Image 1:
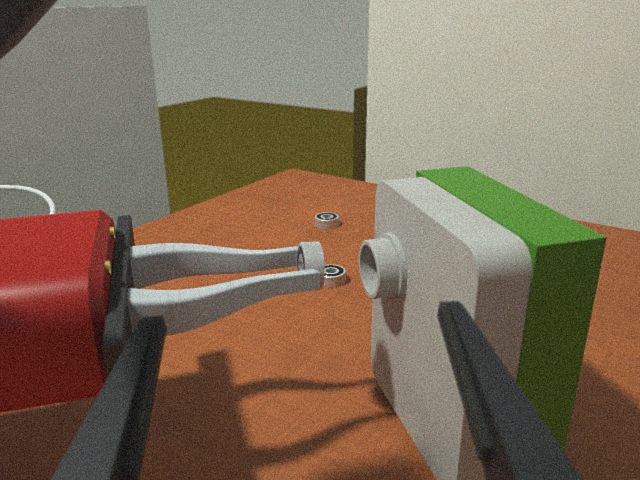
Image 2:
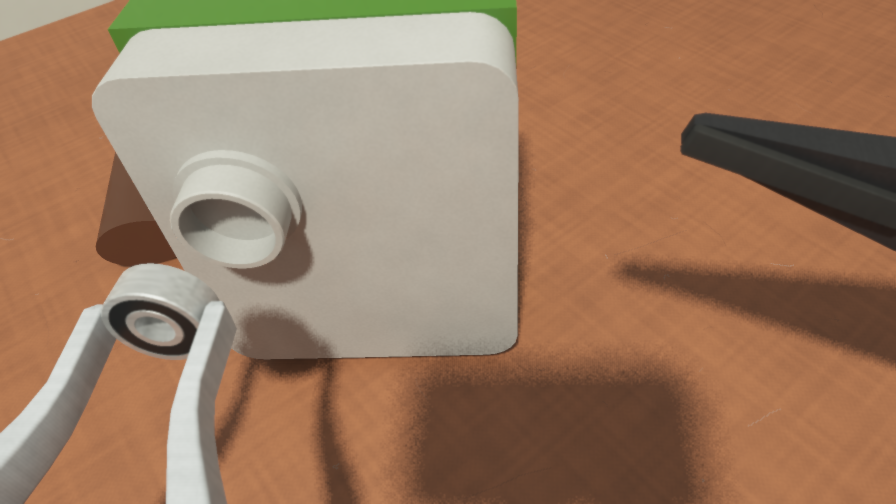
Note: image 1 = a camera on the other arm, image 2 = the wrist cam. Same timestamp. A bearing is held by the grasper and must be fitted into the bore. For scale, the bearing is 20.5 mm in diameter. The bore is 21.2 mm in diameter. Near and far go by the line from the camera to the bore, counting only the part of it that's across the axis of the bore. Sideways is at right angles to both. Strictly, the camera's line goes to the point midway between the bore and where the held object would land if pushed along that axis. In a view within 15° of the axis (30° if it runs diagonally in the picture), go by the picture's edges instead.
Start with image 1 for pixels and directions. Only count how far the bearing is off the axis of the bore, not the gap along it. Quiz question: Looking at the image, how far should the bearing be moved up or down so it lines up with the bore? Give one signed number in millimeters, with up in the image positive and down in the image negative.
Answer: -4.2 mm
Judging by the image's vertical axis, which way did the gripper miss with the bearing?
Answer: Up
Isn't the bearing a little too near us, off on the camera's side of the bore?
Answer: No
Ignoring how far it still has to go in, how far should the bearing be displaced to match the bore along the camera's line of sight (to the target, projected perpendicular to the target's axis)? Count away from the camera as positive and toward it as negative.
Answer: -4.5 mm
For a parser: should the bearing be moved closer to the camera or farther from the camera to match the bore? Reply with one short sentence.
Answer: It should be moved closer to the camera.
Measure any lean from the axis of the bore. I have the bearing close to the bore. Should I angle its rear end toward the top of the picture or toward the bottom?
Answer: Bottom
